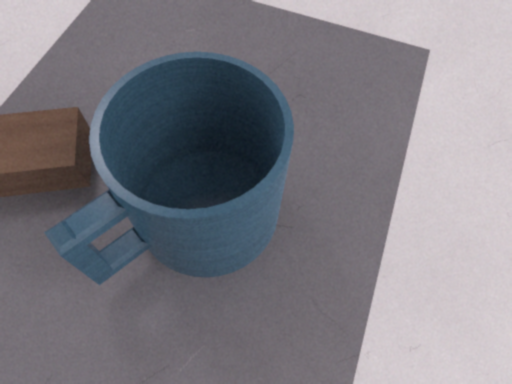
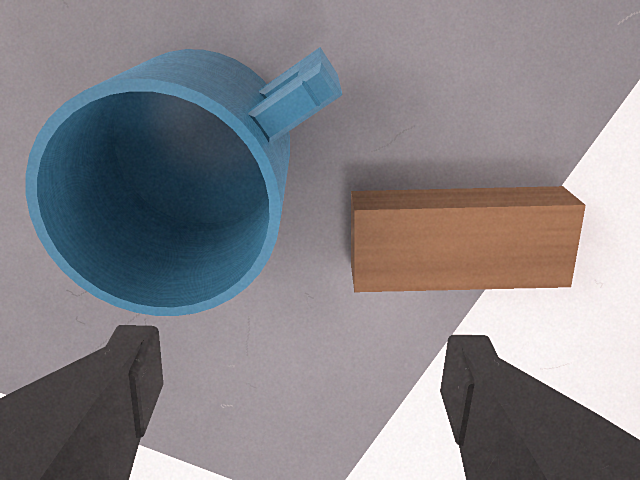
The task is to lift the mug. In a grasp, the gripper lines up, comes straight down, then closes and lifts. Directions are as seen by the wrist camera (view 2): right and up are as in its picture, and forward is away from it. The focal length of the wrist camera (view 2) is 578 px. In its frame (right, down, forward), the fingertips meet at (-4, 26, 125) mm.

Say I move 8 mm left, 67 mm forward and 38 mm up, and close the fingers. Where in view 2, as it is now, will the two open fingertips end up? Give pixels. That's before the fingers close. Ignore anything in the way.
(191, 201) and (375, 207)

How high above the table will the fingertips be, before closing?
68 mm

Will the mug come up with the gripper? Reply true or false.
true
